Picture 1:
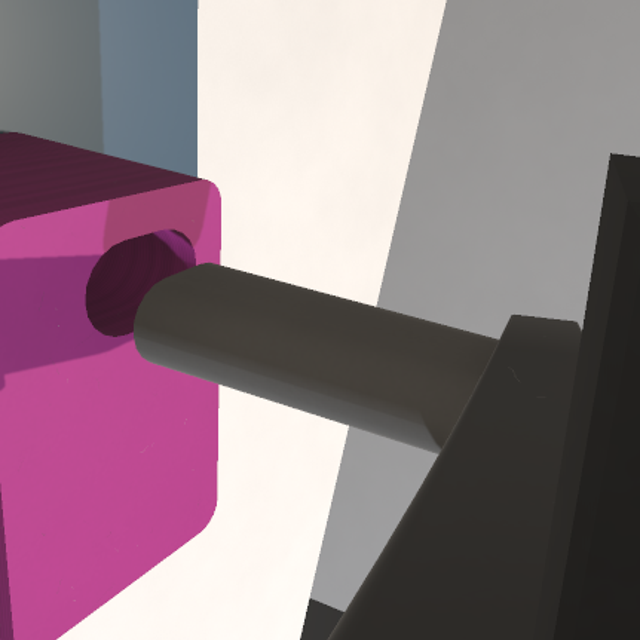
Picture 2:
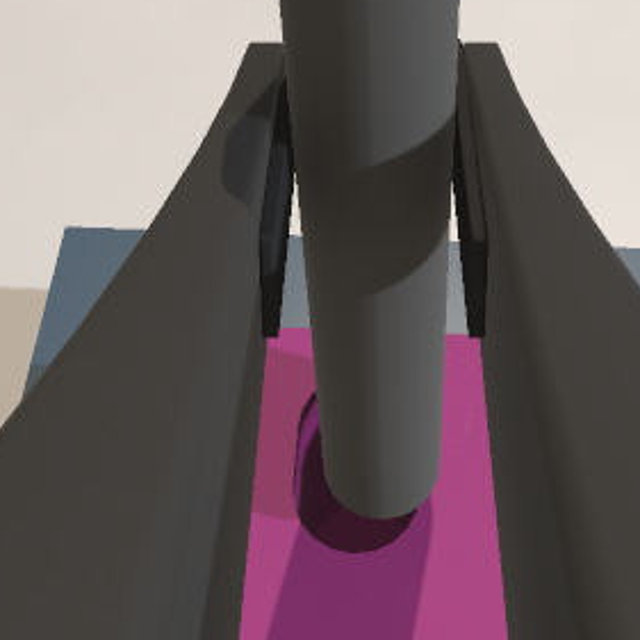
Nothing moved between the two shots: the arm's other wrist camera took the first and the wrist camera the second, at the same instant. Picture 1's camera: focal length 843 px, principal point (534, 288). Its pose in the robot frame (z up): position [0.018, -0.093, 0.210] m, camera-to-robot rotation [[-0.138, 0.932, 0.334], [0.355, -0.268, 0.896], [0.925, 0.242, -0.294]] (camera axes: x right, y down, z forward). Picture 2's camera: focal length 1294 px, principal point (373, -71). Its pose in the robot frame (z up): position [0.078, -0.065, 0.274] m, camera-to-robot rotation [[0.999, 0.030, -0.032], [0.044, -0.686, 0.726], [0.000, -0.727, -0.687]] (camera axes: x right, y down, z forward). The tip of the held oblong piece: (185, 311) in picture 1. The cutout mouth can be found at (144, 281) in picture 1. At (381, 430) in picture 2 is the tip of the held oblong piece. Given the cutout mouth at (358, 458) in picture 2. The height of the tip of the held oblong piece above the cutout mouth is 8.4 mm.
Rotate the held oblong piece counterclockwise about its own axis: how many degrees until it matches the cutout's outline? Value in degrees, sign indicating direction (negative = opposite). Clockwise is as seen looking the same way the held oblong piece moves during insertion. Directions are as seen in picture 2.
-3
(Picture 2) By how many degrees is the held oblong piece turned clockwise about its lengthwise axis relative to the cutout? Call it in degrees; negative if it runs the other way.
-3
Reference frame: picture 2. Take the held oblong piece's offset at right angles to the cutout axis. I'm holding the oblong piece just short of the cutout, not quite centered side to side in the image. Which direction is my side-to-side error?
Rightward.
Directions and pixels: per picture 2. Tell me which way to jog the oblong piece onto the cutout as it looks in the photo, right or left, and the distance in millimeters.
Left, 3.0 millimeters
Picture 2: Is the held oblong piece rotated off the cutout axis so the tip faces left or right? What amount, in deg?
right, 1 deg
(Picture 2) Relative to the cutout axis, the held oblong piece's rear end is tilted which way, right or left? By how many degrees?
left, 1 deg
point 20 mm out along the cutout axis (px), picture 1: (244, 312)
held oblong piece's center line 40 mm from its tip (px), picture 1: (400, 374)
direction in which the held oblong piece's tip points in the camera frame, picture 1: [-0.93, -0.23, 0.30]
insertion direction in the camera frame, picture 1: [-0.92, -0.24, 0.29]
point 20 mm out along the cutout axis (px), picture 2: (356, 383)
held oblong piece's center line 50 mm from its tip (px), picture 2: (375, 196)
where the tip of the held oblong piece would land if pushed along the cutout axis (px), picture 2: (381, 460)
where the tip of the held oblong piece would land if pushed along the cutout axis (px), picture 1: (144, 299)
